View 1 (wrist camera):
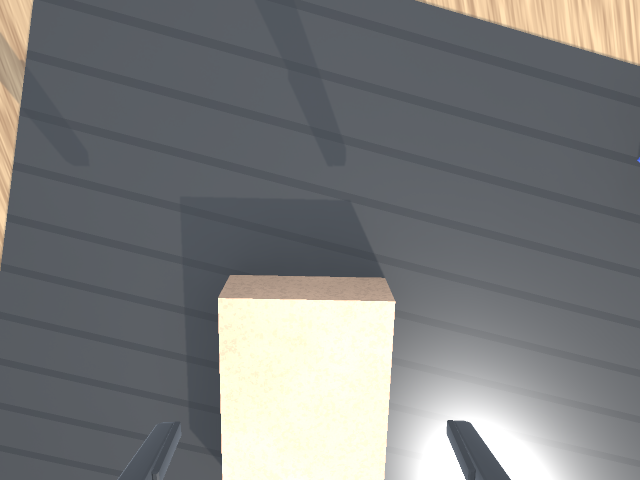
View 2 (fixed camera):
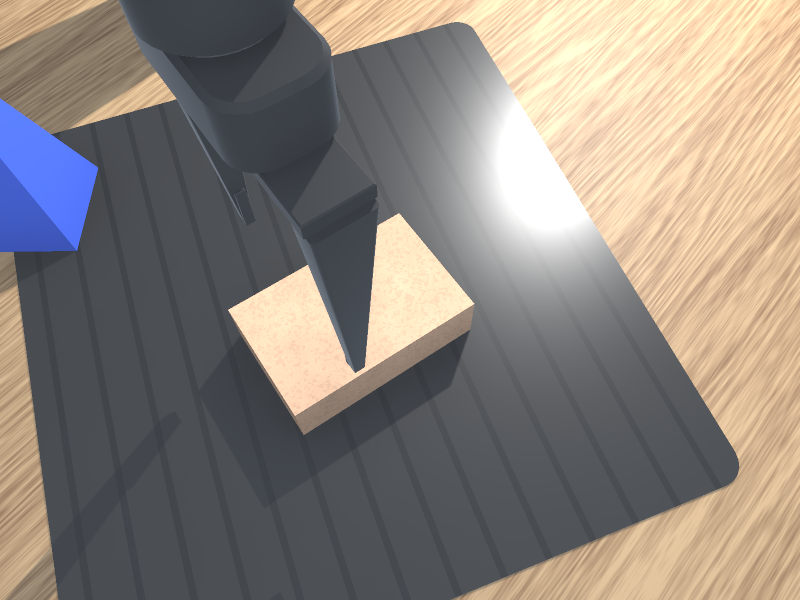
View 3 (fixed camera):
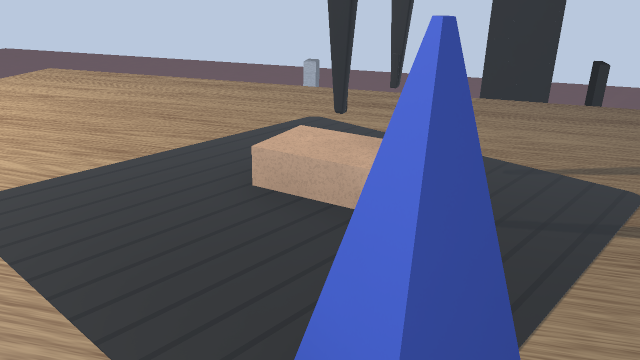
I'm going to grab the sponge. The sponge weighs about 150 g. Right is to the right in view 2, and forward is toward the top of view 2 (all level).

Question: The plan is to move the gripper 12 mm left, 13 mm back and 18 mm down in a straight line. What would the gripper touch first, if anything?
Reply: Nothing
